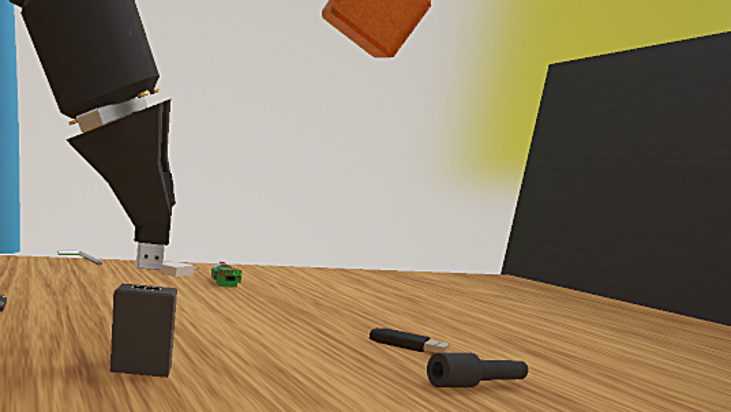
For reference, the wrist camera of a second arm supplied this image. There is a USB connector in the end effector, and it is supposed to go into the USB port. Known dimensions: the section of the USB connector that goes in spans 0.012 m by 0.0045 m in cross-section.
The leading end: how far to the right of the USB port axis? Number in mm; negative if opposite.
1

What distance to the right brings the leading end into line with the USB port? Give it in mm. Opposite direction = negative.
-1

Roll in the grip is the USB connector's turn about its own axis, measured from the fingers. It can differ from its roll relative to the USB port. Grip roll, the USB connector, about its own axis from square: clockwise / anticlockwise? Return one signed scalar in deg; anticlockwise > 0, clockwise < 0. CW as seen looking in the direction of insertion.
26

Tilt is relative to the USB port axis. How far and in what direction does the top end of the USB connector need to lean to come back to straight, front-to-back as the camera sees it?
8° toward the camera

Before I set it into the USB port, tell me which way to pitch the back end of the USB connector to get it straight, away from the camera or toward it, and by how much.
Toward the camera by 8°

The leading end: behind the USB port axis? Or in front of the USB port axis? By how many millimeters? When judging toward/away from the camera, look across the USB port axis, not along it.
Can't tell exactly from this view: probably between 2 mm behind and 17 mm behind. I'd look again from closer, or from another side.

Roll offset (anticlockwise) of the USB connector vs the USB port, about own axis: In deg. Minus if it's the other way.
25

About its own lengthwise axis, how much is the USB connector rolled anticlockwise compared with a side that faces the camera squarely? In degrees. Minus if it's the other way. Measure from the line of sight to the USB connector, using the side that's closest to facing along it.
18
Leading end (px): (149, 269)
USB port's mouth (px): (146, 288)
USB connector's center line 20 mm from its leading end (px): (152, 226)
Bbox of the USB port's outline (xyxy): [132, 285, 160, 290]
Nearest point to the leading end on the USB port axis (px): (147, 271)
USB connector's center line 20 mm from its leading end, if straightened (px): (151, 226)
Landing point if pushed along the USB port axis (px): (147, 285)
